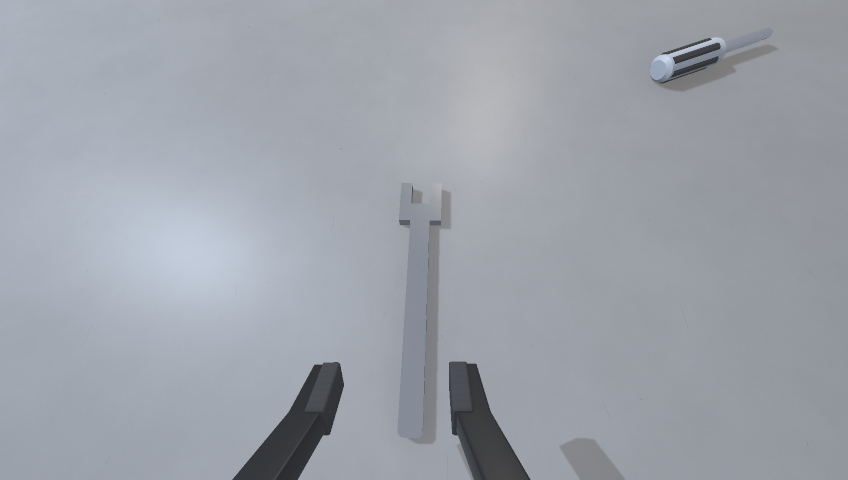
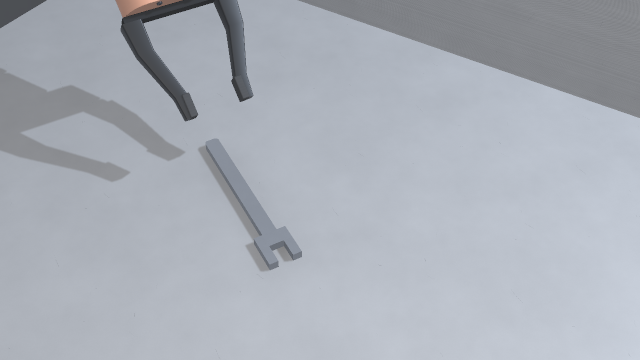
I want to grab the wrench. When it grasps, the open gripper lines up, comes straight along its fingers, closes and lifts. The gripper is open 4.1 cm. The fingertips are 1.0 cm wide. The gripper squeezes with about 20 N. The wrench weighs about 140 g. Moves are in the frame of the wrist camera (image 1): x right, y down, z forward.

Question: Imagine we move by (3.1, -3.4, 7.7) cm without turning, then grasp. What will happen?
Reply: A finger hits the wrench on the way in.
